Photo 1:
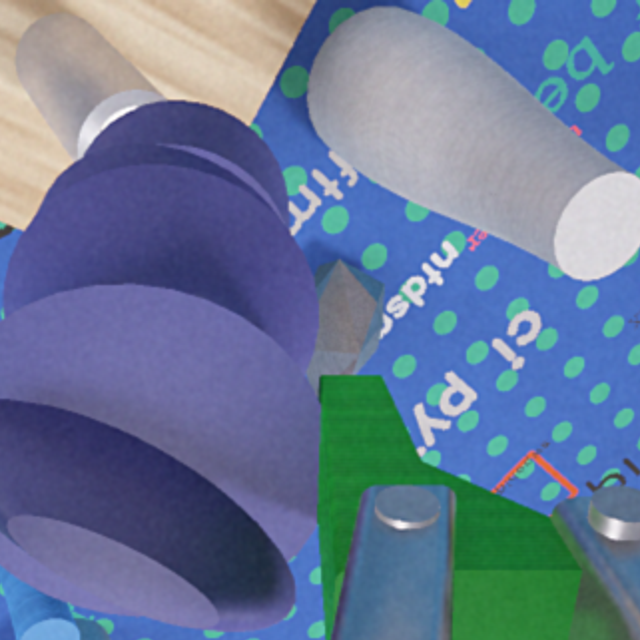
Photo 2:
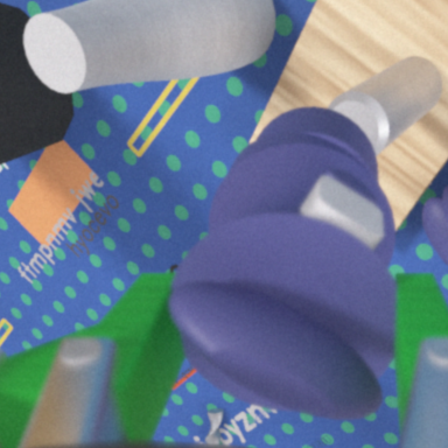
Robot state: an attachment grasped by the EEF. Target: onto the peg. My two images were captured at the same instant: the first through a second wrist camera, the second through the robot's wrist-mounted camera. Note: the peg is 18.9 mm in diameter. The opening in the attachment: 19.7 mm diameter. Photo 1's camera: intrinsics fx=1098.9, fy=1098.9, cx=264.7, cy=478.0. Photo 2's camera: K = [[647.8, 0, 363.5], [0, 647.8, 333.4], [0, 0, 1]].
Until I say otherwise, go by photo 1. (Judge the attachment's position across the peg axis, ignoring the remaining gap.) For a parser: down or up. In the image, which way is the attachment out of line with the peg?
up
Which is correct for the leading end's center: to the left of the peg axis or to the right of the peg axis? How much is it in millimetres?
Left, 2.0 mm
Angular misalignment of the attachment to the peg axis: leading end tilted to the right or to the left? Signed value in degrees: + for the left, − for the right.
-20.6
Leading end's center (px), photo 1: (181, 209)
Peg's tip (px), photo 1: (138, 153)
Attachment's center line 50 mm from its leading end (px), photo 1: (149, 385)
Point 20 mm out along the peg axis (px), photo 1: (174, 195)
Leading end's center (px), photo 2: (314, 171)
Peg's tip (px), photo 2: (353, 129)
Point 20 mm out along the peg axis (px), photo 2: (323, 150)
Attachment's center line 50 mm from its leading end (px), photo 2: (295, 274)
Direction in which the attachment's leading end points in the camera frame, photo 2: [0.00, -0.56, 0.83]
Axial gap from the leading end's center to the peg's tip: 30.3 mm
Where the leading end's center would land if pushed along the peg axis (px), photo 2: (360, 137)
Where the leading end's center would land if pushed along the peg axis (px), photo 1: (125, 142)
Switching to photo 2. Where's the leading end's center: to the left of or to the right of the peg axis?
Right
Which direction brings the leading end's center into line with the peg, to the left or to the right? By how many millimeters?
Left, 2.0 mm
